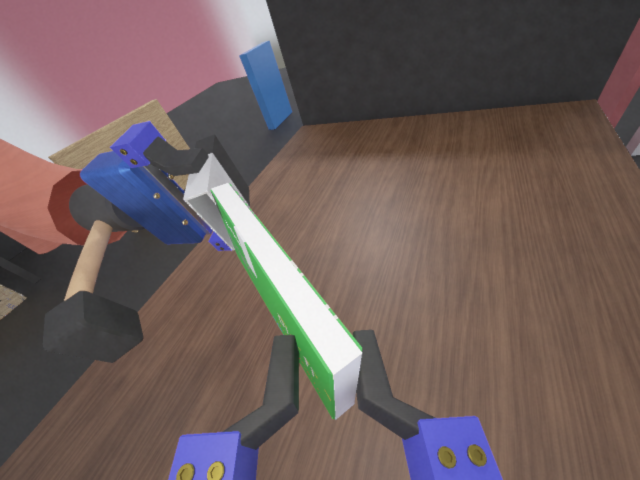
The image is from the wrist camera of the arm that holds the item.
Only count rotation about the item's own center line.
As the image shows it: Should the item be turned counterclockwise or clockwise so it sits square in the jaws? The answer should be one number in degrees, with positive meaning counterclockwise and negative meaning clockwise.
-1
